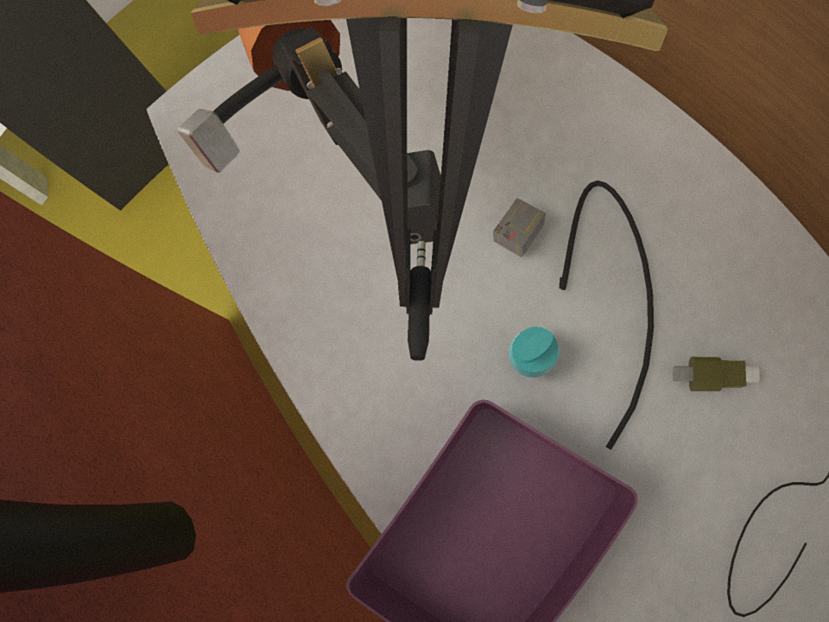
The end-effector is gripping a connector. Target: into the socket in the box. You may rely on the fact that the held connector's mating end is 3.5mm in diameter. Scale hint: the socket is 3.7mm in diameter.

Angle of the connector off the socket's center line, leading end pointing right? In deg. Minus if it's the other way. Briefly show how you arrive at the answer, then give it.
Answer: Leading end at (421, 242)
50 mm back along its center line: (417, 357)
If it were straight, that would be at (417, 357)
The difference has a component of 0.0 px right
At about 2.84 px/mm, that's 0.0 / 2.84 = 0.0 mm
Its back end leans asin(0.0 / 50) = 0° that way
Answer: 0
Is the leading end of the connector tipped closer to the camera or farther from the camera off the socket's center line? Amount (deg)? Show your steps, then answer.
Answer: Leading end at (421, 242)
50 mm back along its center line: (417, 357)
If it were straight, that would be at (417, 357)
The difference has a component of 0.0 px farther from the camera
At about 1.04 px/mm, that's 0.0 / 1.04 = 0.0 mm
Its back end leans asin(0.0 / 50) = 0° that way
Answer: 0°
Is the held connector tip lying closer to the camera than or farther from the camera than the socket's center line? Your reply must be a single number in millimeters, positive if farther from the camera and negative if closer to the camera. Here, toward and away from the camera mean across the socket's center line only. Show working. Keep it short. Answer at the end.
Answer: Leading end at (421, 242), socket at (414, 237)
Gap along the axis ≈ 11.3 mm
Pushed straight in, it lands at (422, 221)
Its miss has a component of 16.2 px closer to the camera
Scale that way ≈ 1.43 px/mm
Offset = 16.2 / 1.43 = 11.3 mm
Answer: -11.3
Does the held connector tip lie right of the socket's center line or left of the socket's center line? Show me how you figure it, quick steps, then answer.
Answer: Leading end at (421, 242), socket at (414, 237)
Gap along the axis ≈ 11.3 mm
Pushed straight in, it lands at (422, 221)
Its miss has a component of 7.1 px right
Scale that way ≈ 2.31 px/mm
Offset = 7.1 / 2.31 = 3.1 mm
Answer: Right
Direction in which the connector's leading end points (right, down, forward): [0.03, -0.89, 0.46]
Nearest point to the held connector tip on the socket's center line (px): (413, 257)
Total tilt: 0°
